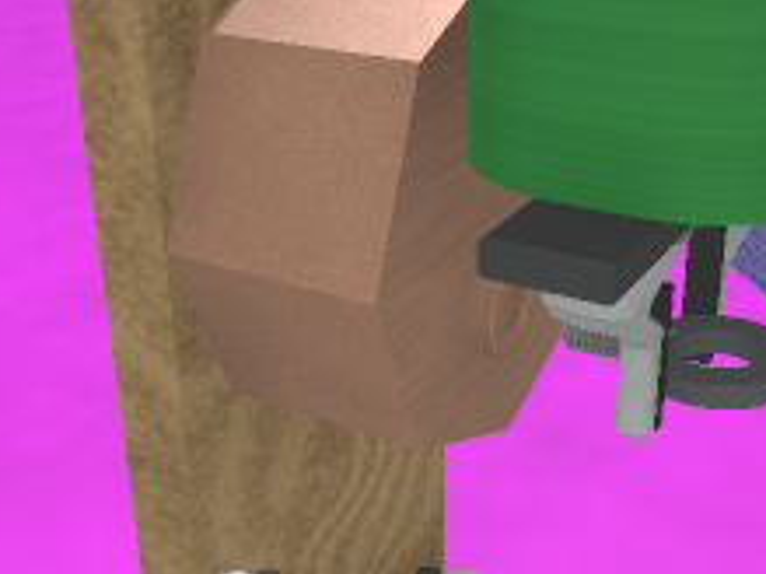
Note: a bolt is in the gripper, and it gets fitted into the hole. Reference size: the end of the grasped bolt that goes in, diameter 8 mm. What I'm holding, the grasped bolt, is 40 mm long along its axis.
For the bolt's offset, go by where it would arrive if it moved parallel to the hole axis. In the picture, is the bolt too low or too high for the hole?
It's too low in the picture.
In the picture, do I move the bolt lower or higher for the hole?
Move it higher in the picture.
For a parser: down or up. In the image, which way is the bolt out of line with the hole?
down
